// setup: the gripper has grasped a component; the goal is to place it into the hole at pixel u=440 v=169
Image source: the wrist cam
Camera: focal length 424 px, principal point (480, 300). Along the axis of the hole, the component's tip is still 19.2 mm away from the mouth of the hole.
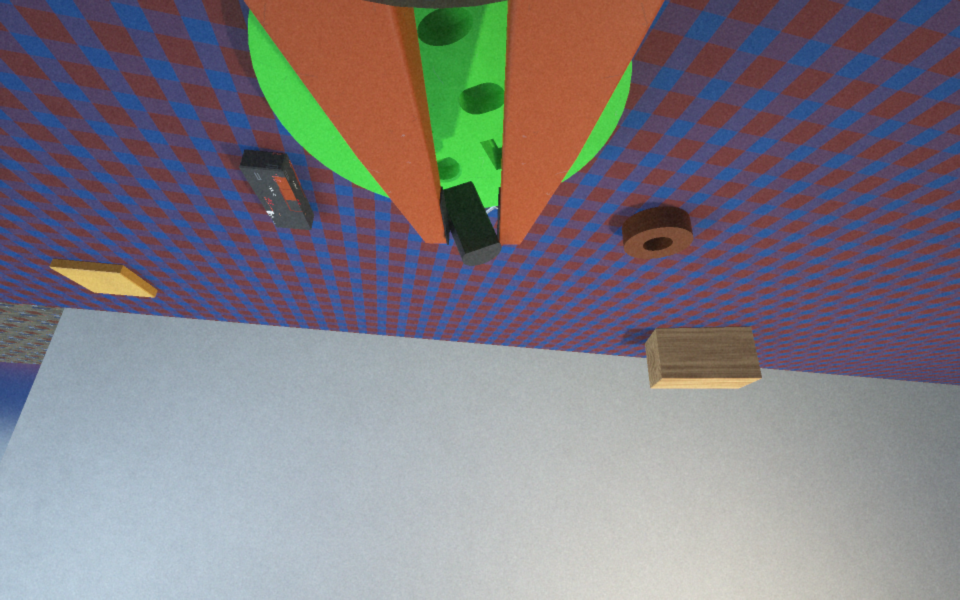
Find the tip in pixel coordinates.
(456, 192)
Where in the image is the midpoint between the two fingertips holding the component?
(473, 237)
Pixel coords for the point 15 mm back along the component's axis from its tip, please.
(468, 222)
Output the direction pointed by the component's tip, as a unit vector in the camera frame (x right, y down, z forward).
[-0.35, -0.86, 0.37]
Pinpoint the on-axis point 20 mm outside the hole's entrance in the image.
(437, 208)
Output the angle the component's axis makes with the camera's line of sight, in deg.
54°
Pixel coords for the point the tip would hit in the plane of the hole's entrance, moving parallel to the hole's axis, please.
(458, 153)
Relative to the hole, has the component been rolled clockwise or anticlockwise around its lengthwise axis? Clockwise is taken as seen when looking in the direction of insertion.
clockwise
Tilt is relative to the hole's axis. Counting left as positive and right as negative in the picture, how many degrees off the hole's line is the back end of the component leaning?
-22°
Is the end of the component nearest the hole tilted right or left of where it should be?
left
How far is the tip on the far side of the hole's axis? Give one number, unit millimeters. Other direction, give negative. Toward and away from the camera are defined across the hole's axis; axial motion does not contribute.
-11.0
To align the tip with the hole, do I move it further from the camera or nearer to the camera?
further
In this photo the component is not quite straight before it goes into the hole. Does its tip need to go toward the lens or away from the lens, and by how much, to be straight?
Toward the lens, 4°
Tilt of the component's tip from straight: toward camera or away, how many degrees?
Away, 4°
